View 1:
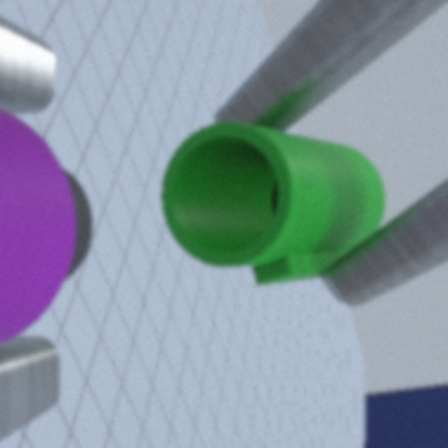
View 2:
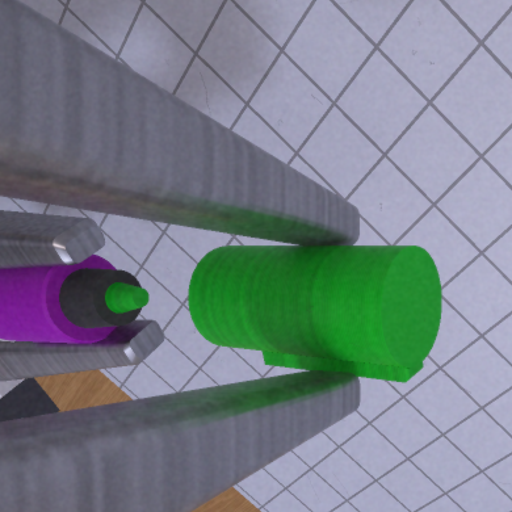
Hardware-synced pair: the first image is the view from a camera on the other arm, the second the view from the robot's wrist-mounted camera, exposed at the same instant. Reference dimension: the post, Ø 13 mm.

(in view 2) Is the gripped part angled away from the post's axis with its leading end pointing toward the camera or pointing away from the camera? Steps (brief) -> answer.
Leading end at (228, 296)
30 mm back along its center line: (373, 304)
If it were straight, that would be at (379, 294)
The difference has a component of 5.5 px toward the camera
At about 3.39 px/mm, that's 5.5 / 3.39 = 1.6 mm
Its rear end leans asin(1.6 / 30) = 3° that way, so its leading end points away from the camera
Answer: away
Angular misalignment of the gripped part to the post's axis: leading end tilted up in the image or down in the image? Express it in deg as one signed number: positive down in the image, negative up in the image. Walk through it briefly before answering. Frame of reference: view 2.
Leading end at (228, 296)
30 mm back along its center line: (373, 304)
If it were straight, that would be at (379, 294)
The difference has a component of 10.0 px down in the image
At about 6.7 px/mm, that's 10.0 / 6.7 = 1.5 mm
Its rear end leans asin(1.5 / 30) = 3° that way, so its leading end points up in the image
Answer: -3
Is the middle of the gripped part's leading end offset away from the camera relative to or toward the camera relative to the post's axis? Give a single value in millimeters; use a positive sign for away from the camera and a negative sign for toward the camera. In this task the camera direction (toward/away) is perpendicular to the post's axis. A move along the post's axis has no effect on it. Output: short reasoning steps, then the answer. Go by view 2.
View 2: leading end at (228, 296), post at (141, 297)
View 1: leading end at (224, 194), post at (71, 224)
Let g be the gap along the axis, d the offset away from view 2's camera, and s the offset downward in view 2
s ≈ 0.0 mm
In view 2 it looks 13.7 mm out along the axis: 0.62 g + 0.78 d = 13.7
In view 1 it looks 18.1 mm out along the axis: 0.48 g - 0.73 d + 0.49 s = 18.1
Solving: g = 29.2 mm, d = -5.6 mm
Answer: -5.6
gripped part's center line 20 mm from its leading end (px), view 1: (286, 198)
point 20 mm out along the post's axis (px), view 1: (157, 222)
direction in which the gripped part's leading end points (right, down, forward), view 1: [-0.47, -0.01, -0.88]
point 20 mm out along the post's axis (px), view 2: (214, 296)
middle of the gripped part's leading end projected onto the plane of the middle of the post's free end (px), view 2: (116, 297)
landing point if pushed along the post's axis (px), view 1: (114, 189)
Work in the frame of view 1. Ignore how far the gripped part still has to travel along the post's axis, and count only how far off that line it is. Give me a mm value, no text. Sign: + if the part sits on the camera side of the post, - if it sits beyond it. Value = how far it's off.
4.6
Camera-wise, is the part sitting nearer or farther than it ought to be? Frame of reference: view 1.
nearer
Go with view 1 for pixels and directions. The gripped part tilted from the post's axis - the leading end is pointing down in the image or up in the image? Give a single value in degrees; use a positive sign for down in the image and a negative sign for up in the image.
0
